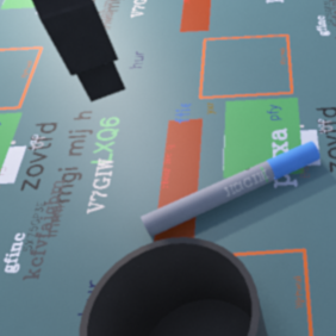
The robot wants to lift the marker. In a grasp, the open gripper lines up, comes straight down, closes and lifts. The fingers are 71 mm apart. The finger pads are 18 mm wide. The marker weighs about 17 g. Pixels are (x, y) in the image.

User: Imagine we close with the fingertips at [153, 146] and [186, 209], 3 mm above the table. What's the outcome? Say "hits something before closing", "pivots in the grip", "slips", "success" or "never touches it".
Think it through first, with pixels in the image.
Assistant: Way in: a finger hits the marker at [173, 207].
Answer: hits something before closing
